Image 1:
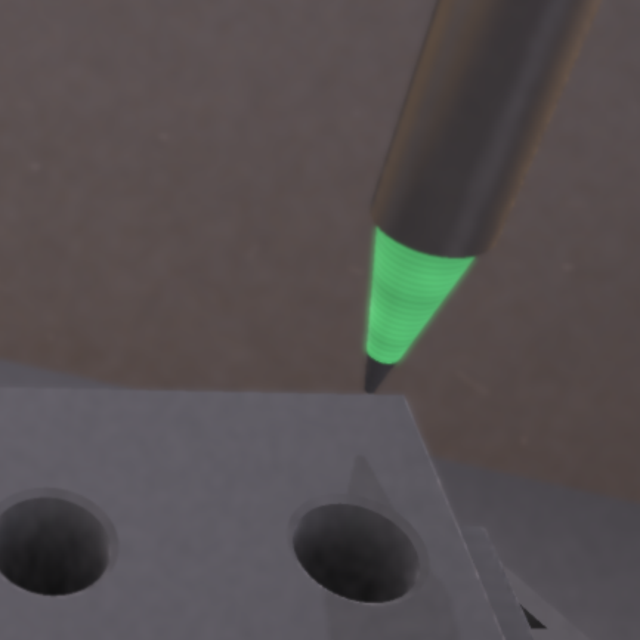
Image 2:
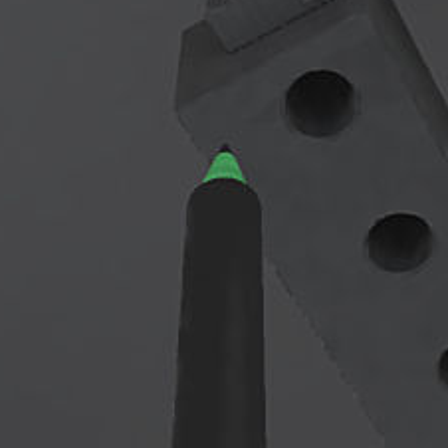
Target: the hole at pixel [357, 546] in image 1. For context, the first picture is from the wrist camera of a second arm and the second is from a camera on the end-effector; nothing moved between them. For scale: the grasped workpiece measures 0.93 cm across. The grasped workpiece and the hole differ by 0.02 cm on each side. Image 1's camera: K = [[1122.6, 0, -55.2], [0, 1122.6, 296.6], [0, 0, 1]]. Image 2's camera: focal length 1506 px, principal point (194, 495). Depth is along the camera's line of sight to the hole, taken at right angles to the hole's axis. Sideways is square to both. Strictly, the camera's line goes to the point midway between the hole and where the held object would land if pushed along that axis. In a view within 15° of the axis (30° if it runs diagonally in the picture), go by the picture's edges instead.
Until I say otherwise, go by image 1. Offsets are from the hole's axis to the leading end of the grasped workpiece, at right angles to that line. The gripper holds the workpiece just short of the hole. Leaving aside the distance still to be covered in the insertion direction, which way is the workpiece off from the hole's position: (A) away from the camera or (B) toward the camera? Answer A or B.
A
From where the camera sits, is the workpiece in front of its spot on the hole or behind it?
behind
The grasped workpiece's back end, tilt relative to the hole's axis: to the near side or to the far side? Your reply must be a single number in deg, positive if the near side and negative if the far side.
1
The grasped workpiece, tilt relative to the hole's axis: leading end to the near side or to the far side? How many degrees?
far side, 1°
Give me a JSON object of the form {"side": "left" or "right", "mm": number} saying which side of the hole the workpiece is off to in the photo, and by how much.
{"side": "left", "mm": 3.2}
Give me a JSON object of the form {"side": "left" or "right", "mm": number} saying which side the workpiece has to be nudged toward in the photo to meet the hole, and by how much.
{"side": "right", "mm": 3.2}
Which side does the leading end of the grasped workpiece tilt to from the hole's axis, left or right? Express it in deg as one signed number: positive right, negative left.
-1
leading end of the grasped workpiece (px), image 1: (369, 390)
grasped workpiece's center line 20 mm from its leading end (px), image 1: (441, 199)
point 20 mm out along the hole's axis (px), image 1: (427, 362)
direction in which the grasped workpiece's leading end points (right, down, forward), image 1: [-0.02, 0.75, 0.66]
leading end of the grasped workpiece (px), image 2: (225, 147)
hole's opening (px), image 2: (320, 106)
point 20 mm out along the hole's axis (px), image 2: (324, 176)
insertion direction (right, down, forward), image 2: [0.04, -0.63, 0.77]
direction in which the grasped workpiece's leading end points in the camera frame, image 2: [0.03, -0.62, 0.78]
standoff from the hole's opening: 4.9 mm
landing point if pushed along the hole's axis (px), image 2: (226, 130)
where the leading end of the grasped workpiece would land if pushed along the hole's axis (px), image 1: (355, 429)
